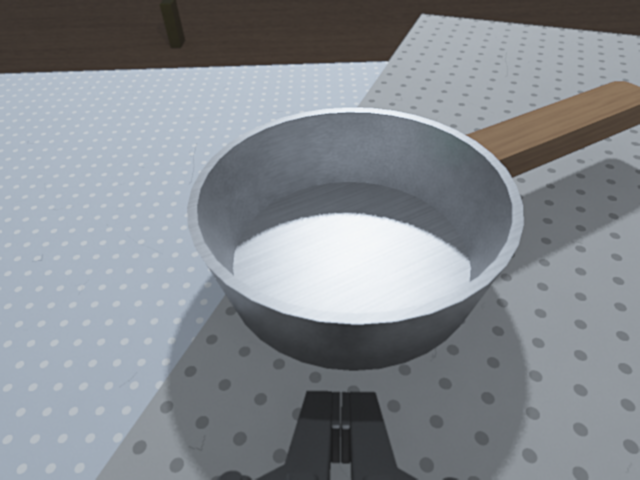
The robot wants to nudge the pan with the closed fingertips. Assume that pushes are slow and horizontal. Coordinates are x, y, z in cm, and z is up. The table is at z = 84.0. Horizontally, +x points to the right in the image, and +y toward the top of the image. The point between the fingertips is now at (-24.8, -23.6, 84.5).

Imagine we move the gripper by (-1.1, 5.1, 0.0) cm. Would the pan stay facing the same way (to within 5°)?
No.

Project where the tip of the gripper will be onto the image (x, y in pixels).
(309, 284)

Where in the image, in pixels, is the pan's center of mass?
(370, 227)

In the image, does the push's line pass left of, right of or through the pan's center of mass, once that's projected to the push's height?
Left of it

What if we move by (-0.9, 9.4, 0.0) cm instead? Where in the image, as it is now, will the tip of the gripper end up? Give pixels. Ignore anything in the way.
(314, 213)

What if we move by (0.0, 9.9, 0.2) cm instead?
(333, 203)
